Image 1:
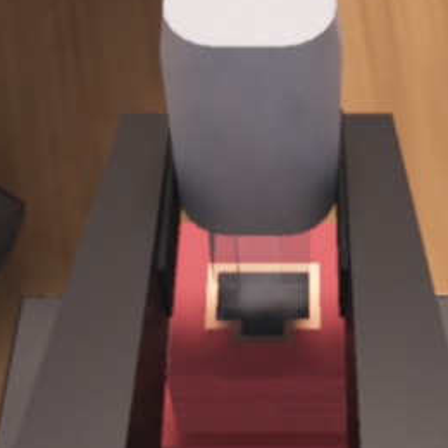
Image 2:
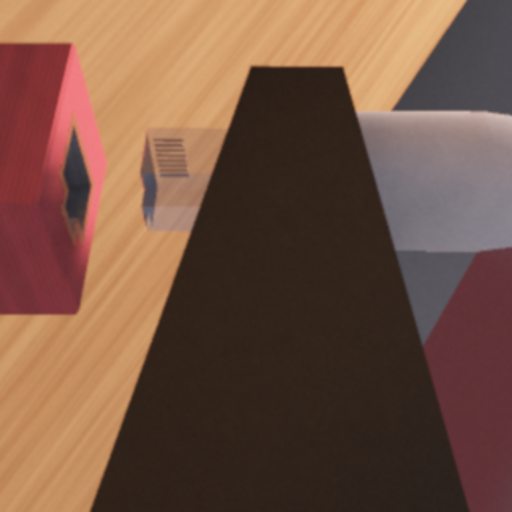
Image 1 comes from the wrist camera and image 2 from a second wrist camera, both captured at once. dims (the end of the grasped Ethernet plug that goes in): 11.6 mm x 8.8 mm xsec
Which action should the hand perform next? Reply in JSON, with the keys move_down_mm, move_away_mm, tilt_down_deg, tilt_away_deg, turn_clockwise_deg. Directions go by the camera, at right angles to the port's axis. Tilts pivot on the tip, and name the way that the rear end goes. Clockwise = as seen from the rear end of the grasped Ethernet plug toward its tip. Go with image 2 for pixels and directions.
{"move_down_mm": 0.0, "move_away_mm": 0.0, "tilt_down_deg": 0, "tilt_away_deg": 0, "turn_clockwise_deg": 0}
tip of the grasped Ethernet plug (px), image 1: [261, 260]
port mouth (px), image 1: [263, 295]
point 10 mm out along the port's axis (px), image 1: [260, 253]
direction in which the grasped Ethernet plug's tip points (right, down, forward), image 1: [0.00, 0.67, 0.74]
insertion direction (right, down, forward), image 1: [0.01, 0.67, 0.74]
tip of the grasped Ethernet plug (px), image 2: [149, 180]
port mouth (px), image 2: [77, 179]
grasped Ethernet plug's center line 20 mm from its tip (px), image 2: [318, 181]
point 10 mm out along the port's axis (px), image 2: [162, 179]
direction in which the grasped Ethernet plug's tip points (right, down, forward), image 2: [-1.00, -0.01, -0.01]
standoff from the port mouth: 8 mm
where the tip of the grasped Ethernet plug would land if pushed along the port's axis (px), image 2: [77, 180]
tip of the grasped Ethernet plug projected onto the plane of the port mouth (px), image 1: [263, 295]

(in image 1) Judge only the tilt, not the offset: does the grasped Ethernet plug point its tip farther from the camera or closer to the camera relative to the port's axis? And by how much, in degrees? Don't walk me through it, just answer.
0 degrees
